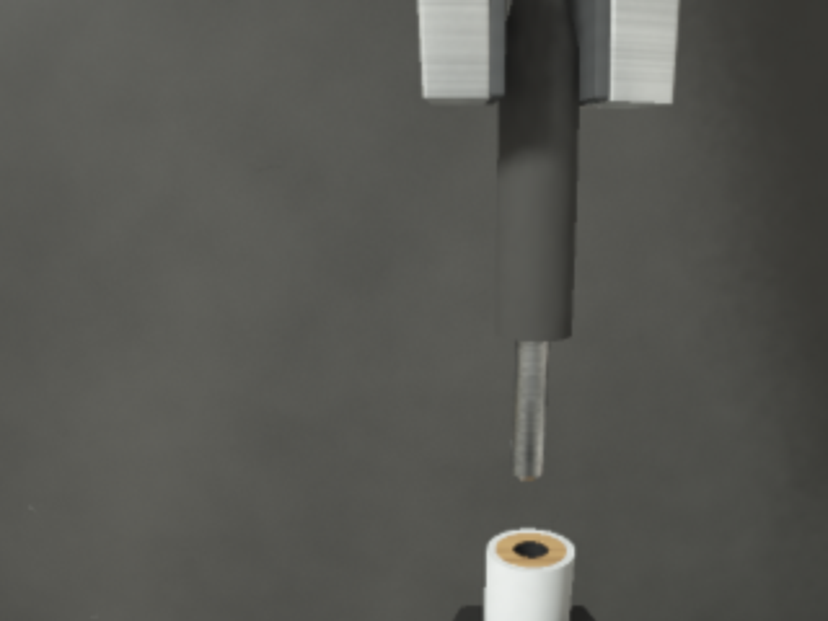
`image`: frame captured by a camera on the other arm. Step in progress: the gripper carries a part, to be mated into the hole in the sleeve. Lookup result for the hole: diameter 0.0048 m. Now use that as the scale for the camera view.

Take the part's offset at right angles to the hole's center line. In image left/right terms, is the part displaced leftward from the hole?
Yes
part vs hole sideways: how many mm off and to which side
1 mm, left
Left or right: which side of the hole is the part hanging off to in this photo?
left
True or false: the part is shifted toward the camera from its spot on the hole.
True
